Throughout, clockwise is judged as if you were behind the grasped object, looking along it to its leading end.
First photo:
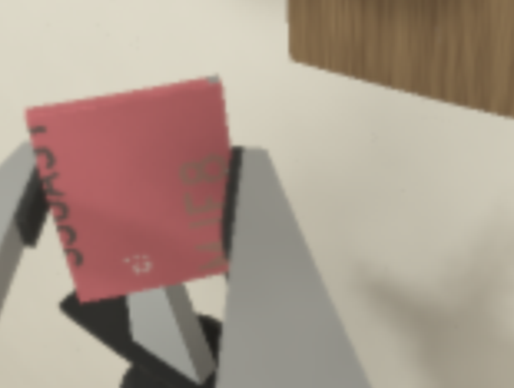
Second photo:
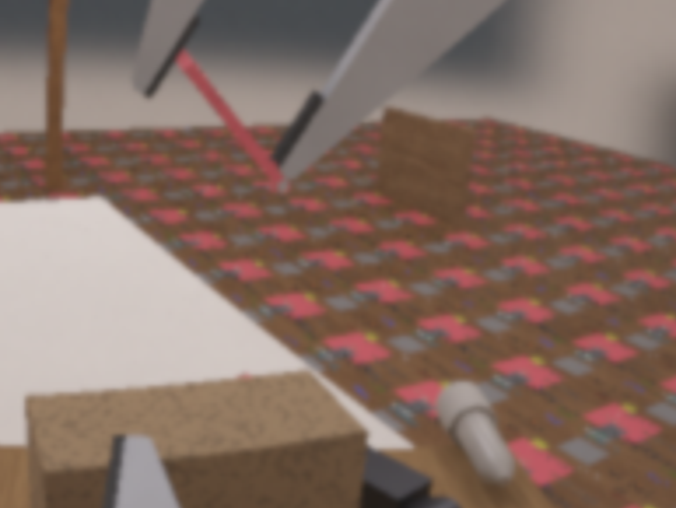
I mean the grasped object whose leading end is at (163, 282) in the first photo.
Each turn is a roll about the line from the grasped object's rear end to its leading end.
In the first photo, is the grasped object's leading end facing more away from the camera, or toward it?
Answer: Away
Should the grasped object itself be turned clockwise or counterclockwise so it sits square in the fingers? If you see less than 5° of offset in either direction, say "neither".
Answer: Clockwise
